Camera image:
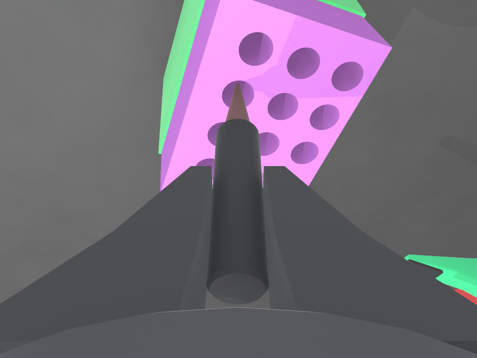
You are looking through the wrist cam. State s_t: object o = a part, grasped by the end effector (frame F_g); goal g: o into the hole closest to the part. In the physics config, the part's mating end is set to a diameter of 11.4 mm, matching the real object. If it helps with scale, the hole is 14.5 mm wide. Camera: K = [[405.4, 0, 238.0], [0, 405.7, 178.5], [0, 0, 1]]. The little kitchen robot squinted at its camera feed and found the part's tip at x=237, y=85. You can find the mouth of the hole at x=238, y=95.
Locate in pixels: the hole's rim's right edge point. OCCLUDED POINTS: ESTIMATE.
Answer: x=253, y=91
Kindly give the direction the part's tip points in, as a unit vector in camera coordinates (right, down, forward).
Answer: [0.00, -0.67, 0.74]
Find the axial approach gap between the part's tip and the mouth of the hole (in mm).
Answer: 1.3 mm
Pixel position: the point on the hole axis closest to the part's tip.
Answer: x=238, y=96
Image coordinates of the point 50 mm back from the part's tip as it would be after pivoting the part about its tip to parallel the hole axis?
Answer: x=255, y=157
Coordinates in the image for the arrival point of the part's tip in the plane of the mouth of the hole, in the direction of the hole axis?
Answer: x=237, y=84
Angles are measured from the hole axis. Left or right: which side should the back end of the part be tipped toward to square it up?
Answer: Right
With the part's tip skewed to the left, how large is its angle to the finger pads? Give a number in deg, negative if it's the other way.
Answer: 0
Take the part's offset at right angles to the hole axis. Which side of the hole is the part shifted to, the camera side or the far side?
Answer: The camera side, 5.3 mm.
